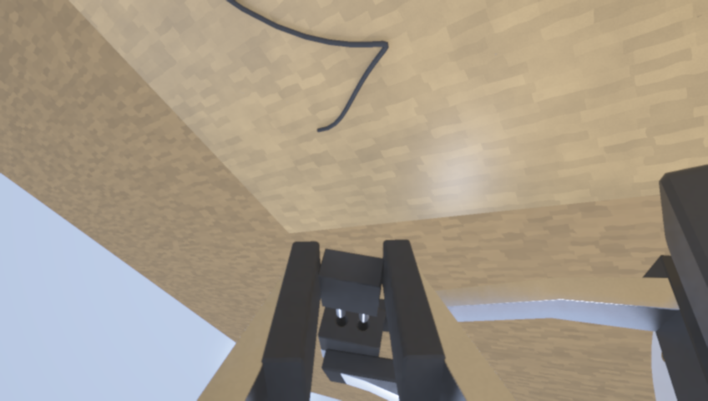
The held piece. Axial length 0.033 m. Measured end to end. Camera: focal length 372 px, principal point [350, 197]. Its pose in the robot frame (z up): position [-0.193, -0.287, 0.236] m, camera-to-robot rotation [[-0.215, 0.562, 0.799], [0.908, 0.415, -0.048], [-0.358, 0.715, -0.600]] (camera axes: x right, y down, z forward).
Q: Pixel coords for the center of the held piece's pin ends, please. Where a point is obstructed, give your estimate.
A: [352, 315]
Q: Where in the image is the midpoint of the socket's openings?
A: [352, 322]
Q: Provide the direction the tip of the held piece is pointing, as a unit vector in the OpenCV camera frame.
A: [0.01, 0.64, 0.77]
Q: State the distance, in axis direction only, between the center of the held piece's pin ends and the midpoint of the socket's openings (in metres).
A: 0.0119 m
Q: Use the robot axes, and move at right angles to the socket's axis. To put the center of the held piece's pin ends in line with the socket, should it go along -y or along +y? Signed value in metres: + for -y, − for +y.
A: 0.0009
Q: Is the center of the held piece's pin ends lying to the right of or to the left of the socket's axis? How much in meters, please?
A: right, 0.0001 m
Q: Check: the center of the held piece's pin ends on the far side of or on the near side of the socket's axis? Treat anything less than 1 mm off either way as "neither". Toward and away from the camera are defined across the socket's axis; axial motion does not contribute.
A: near side
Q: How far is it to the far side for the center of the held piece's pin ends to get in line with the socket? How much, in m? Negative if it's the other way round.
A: 0.0020
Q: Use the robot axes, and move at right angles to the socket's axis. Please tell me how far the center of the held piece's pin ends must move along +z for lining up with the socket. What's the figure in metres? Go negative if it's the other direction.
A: -0.0019
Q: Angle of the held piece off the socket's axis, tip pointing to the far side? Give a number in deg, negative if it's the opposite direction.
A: -0.1
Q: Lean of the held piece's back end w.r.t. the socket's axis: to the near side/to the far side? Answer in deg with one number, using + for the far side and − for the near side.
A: 0.1
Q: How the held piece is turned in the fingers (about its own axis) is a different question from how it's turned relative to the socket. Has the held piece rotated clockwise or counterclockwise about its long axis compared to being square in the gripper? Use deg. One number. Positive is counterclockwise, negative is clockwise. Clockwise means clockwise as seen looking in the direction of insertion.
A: -12.5
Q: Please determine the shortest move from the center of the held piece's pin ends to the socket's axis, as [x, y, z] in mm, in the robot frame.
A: [0.2, -0.9, -1.9]
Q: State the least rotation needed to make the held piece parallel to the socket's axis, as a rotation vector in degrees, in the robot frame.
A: [0, 0, 0]
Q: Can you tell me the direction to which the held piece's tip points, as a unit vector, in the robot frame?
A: [0.97, 0.24, 0.00]
